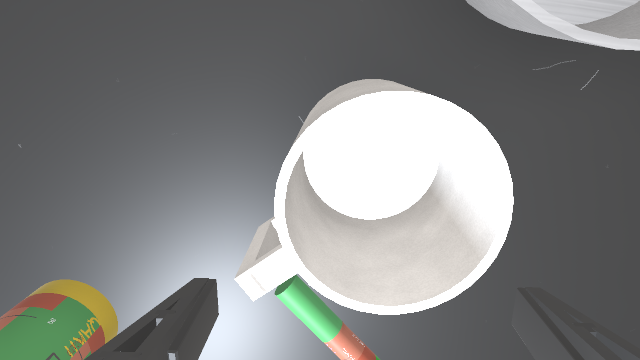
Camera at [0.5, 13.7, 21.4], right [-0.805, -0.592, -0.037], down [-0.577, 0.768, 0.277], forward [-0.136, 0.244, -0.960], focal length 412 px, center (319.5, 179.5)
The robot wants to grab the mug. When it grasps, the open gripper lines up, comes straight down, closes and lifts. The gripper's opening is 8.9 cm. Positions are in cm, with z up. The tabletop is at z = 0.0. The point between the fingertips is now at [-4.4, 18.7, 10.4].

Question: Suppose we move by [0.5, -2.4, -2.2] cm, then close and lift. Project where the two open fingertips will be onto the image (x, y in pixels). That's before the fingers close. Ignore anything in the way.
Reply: [261, 204] and [527, 210]

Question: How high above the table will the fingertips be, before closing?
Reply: 8.3 cm

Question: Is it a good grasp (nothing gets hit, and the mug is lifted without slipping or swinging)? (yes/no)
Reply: yes

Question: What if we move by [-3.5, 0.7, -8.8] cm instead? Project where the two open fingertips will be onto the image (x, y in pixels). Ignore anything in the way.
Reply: [311, 249] and [483, 253]

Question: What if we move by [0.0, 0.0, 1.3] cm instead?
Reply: [205, 322] and [533, 333]
